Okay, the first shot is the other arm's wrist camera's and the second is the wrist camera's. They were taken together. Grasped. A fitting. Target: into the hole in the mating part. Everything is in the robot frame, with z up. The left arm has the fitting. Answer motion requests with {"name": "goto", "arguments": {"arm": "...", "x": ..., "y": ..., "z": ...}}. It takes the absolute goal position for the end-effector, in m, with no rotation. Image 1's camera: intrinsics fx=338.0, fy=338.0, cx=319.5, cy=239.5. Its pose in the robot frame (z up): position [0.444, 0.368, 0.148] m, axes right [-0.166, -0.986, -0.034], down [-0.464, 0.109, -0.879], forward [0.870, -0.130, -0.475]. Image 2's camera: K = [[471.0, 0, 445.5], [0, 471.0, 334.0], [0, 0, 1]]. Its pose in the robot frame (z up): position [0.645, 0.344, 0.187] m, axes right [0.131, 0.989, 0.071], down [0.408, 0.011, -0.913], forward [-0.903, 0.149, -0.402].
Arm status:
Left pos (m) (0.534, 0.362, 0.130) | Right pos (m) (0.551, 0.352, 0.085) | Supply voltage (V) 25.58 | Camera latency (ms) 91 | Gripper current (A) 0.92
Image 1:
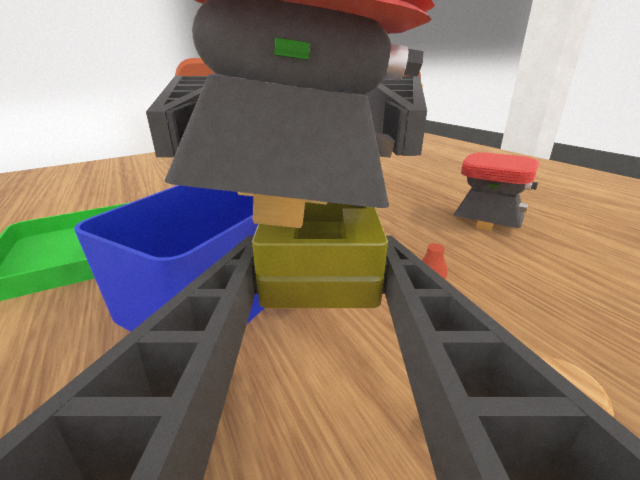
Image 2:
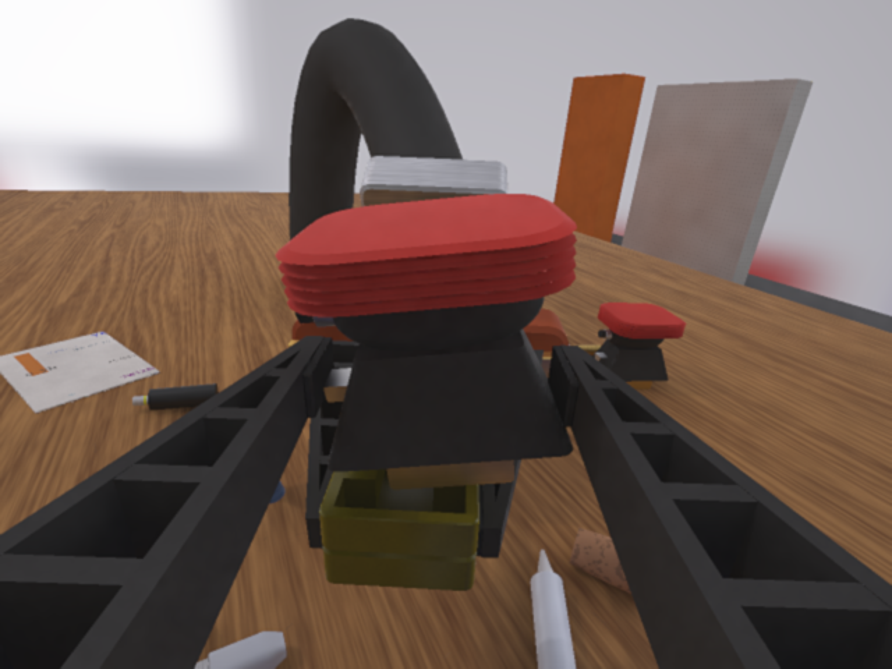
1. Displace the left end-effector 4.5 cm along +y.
{"name": "goto", "arguments": {"arm": "left", "x": 0.534, "y": 0.407, "z": 0.130}}
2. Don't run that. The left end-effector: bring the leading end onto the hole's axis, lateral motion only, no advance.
{"name": "goto", "arguments": {"arm": "left", "x": 0.535, "y": 0.350, "z": 0.130}}
